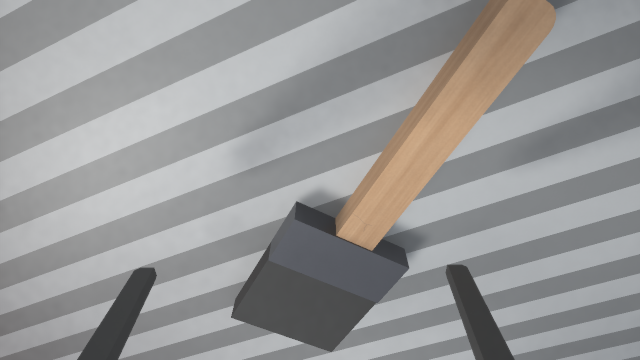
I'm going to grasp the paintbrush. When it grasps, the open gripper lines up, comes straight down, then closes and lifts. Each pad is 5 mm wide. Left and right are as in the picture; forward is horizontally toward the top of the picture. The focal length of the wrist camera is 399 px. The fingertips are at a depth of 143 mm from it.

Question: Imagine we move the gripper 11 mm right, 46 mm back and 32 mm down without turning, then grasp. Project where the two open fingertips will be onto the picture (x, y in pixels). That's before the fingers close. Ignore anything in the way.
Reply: [222, 292] and [436, 290]

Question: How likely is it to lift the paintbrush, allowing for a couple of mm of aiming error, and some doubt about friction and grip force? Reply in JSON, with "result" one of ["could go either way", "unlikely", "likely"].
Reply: {"result": "likely"}
